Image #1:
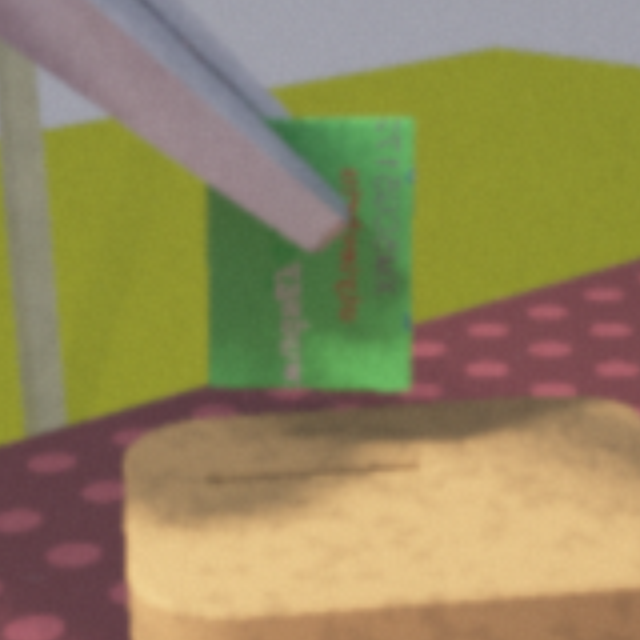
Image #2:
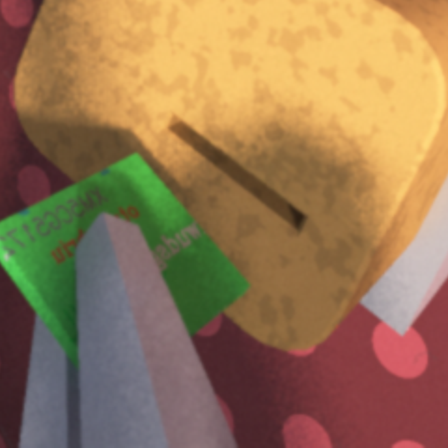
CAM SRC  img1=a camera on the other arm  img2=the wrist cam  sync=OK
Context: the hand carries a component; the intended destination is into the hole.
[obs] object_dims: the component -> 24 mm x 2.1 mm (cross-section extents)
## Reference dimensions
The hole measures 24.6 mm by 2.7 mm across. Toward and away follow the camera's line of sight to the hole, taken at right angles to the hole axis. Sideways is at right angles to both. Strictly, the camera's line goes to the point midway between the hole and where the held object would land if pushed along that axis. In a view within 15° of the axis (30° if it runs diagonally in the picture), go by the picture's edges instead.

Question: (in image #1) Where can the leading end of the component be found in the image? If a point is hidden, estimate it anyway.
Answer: [309, 386]
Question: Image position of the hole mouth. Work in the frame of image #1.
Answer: [317, 470]
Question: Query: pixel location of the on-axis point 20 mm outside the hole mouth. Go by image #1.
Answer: [311, 307]
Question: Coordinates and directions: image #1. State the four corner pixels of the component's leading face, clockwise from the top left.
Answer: [211, 382], [410, 386], [410, 391], [208, 387]
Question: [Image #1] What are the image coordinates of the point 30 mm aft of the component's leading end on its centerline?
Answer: [309, 136]
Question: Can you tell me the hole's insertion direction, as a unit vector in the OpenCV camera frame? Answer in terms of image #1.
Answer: [0.05, 0.95, 0.31]
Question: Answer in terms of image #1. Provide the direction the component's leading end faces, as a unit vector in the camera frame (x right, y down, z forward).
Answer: [0.01, 0.97, 0.25]
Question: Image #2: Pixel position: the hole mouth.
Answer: [230, 170]
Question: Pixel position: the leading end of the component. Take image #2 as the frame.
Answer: [188, 220]
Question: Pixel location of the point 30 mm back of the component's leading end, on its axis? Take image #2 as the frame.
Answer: [54, 306]
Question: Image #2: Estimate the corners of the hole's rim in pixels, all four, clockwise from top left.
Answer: [170, 115], [303, 216], [295, 231], [164, 129]
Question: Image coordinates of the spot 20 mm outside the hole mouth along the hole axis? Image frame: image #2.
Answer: [162, 214]
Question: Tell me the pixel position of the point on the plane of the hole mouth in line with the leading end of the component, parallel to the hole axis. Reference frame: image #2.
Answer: [215, 202]
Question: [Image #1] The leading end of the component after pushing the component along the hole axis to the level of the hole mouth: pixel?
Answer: [311, 451]
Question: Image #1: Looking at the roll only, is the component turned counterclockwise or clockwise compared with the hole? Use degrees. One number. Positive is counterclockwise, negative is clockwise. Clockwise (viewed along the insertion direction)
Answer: -11
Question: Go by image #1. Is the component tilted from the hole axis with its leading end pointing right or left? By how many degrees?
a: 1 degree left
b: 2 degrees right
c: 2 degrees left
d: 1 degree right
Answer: c
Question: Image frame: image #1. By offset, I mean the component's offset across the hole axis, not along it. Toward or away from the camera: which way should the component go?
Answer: Toward the camera
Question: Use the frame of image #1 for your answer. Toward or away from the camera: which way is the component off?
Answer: Away from the camera
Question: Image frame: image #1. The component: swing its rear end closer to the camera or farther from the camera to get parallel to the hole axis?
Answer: Closer
